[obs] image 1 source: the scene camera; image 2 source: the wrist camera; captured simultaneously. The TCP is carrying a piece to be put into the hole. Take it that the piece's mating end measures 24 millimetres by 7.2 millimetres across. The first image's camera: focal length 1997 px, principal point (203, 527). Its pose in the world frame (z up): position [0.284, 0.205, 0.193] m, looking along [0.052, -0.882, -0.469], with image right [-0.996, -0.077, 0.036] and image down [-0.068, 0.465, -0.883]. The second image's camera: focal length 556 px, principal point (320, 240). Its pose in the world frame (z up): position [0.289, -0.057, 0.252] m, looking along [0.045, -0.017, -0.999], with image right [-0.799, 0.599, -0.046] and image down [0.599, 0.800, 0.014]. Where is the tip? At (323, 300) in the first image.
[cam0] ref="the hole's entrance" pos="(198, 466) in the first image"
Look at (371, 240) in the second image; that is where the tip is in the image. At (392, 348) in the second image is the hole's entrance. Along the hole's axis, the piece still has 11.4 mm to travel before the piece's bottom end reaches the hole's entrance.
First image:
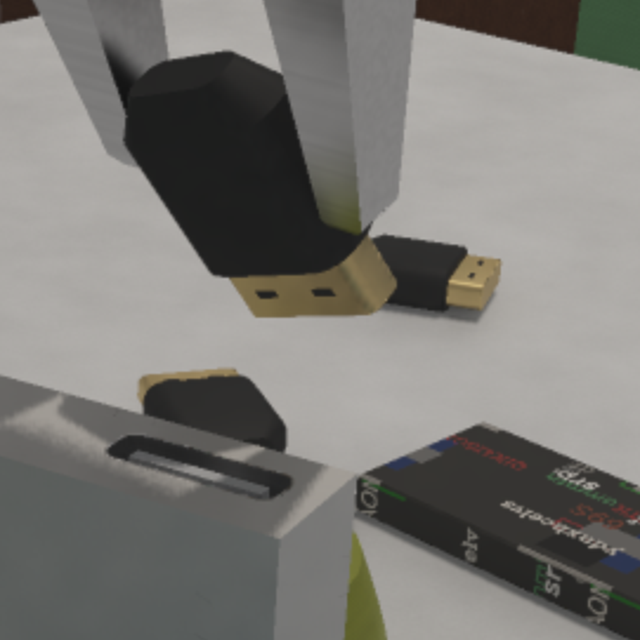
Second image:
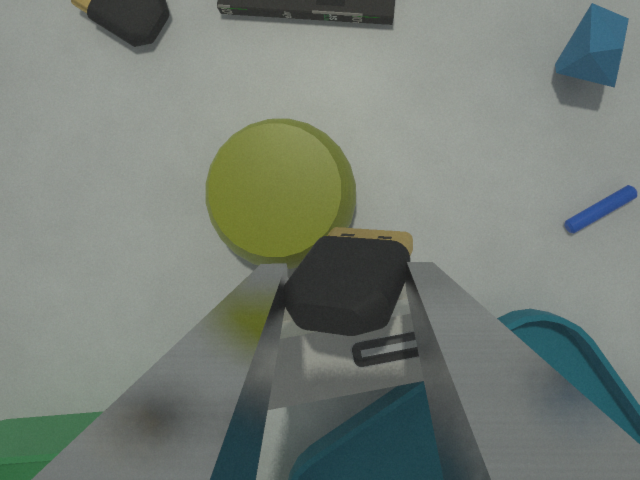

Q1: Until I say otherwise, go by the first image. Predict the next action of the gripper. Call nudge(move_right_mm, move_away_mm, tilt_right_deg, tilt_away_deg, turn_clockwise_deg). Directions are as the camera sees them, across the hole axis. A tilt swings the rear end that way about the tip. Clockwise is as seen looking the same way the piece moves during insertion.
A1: nudge(-15.2, -30.3, 32, 12, -11)

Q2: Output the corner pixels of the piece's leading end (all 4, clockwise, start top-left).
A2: (275, 284), (403, 279), (376, 316), (248, 319)

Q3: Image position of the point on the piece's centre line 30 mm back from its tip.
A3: (213, 126)

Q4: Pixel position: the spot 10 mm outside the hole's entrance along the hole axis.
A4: (201, 393)

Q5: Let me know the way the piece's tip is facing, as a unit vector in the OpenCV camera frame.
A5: [0.50, 0.68, 0.53]

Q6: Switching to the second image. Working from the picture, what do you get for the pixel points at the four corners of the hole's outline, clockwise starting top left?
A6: (350, 343), (429, 328), (434, 353), (355, 368)

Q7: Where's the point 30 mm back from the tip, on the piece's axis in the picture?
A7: (337, 299)

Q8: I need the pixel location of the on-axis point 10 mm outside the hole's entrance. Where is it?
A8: (395, 355)

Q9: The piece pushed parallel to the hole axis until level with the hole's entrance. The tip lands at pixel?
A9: (369, 239)

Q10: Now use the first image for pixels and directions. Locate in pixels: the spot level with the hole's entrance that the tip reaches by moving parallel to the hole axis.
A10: (318, 376)

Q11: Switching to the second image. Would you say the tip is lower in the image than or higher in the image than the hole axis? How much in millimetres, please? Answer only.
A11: higher, 33.2 mm

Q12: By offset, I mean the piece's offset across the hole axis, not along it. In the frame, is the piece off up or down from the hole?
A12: up
